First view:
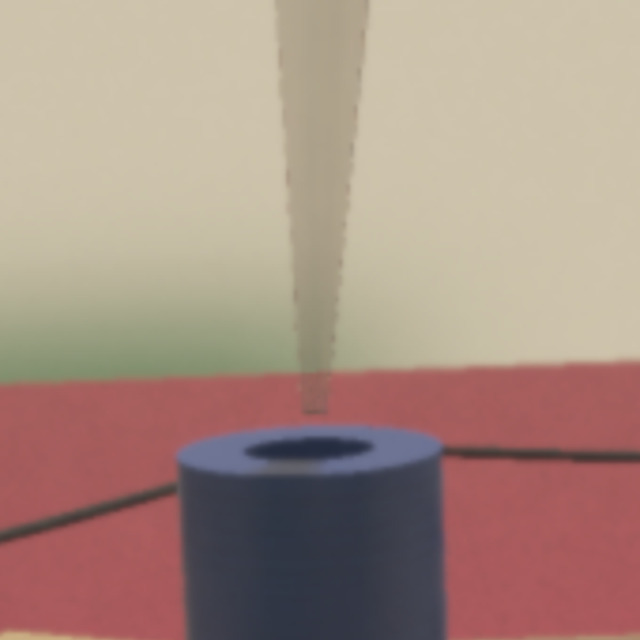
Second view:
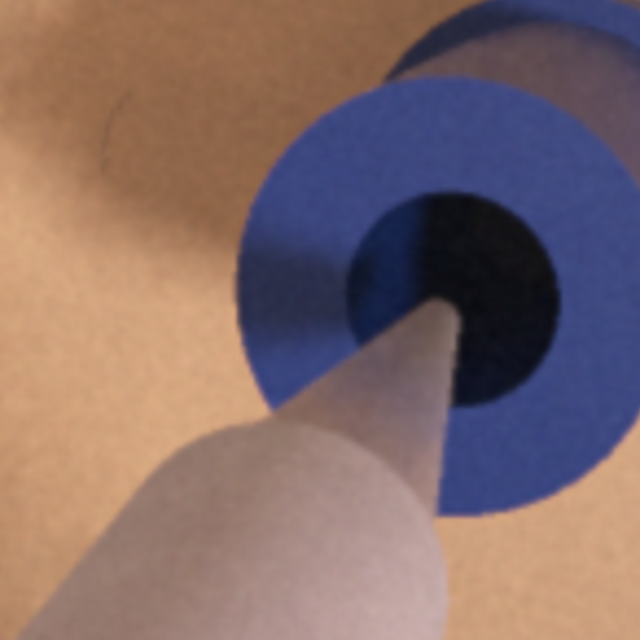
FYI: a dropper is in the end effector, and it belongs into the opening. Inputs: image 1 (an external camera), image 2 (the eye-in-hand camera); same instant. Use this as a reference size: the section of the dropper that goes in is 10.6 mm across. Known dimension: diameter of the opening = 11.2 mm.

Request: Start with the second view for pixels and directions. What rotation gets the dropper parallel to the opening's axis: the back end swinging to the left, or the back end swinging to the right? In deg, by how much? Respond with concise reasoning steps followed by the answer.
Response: Tip at (437, 321)
50 mm back along its center line: (290, 568)
If it were straight, that would be at (265, 496)
The difference has a component of 21.9 px to the right
At about 26.38 px/mm, that's 21.9 / 26.38 = 0.8 mm
Its back end leans asin(0.8 / 50) = 1° that way, so its tip points to the left
Final answer: left, 1°
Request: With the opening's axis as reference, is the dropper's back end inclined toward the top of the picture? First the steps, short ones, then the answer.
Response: Tip at (437, 321)
50 mm back along its center line: (290, 568)
If it were straight, that would be at (265, 496)
The difference has a component of 73.3 px toward the bottom of the picture
At about 26.21 px/mm, that's 73.3 / 26.21 = 2.8 mm
Its back end leans asin(2.8 / 50) = 3° that way, so its tip points toward the top of the picture
Final answer: no
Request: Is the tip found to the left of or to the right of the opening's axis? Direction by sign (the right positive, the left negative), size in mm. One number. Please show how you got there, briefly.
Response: Tip at (437, 321), opening at (452, 300)
Gap along the axis ≈ 3.2 mm
Pushed straight in, it lands at (445, 312)
Its miss has a component of 7.9 px to the left
Scale that way ≈ 19.33 px/mm
Offset = 7.9 / 19.33 = 0.4 mm
Final answer: -0.4
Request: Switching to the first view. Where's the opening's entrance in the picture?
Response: (309, 449)
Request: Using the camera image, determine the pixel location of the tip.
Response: (314, 412)
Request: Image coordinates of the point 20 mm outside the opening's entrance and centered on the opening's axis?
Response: (299, 213)
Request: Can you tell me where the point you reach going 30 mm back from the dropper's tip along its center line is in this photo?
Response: (320, 52)
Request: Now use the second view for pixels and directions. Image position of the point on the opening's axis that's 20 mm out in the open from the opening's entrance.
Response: (398, 355)
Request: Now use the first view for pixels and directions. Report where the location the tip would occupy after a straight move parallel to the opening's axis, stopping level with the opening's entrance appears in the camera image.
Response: (315, 449)
